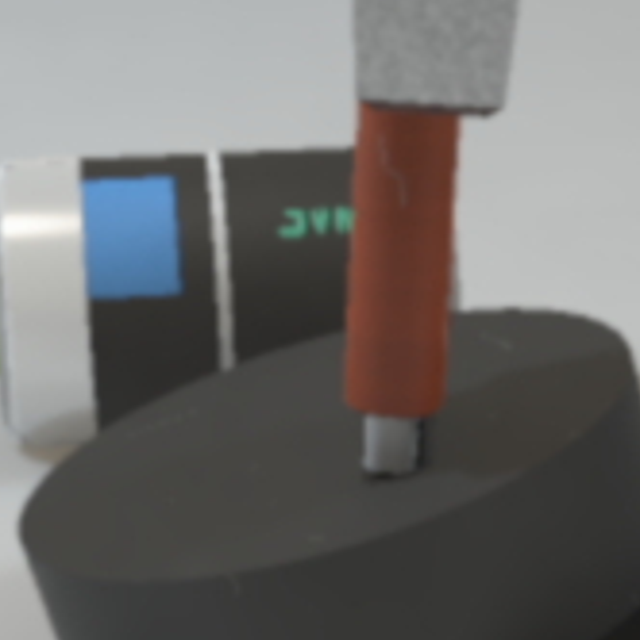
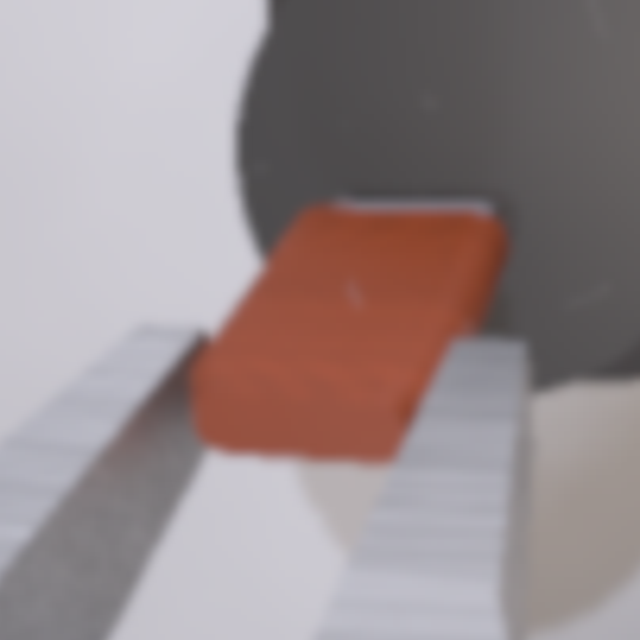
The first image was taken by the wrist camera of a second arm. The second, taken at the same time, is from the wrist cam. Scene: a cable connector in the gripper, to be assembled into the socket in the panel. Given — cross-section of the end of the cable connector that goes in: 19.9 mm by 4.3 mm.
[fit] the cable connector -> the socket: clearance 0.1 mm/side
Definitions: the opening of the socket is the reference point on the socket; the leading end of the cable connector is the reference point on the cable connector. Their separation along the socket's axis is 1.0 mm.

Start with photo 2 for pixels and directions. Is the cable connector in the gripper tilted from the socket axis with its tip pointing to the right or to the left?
right

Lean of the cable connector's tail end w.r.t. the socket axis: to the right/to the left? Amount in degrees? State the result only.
2° left

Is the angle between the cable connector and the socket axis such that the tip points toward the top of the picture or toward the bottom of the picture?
up
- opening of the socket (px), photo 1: [399, 434]
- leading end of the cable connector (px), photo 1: [394, 430]
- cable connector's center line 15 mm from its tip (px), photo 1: [402, 274]
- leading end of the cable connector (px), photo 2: [412, 218]
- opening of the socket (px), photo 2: [426, 219]
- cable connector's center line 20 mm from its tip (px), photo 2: [370, 294]
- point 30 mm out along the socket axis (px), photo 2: [364, 246]
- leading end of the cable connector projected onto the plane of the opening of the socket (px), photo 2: [414, 217]
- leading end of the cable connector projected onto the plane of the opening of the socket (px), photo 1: [397, 440]

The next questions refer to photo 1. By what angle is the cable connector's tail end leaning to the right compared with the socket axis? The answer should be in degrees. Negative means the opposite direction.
18

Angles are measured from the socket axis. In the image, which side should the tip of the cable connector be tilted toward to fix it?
Right

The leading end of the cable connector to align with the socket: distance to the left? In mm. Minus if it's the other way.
0
